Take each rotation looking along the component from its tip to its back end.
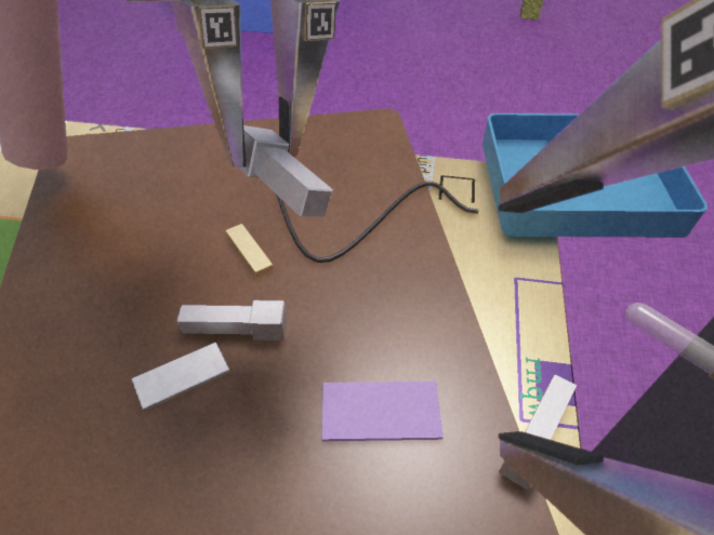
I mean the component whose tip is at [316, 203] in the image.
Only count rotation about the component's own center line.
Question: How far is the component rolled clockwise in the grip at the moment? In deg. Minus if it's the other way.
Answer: +16
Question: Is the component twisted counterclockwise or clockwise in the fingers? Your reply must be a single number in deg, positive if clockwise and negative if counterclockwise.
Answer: +16
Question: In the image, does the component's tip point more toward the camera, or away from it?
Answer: Toward
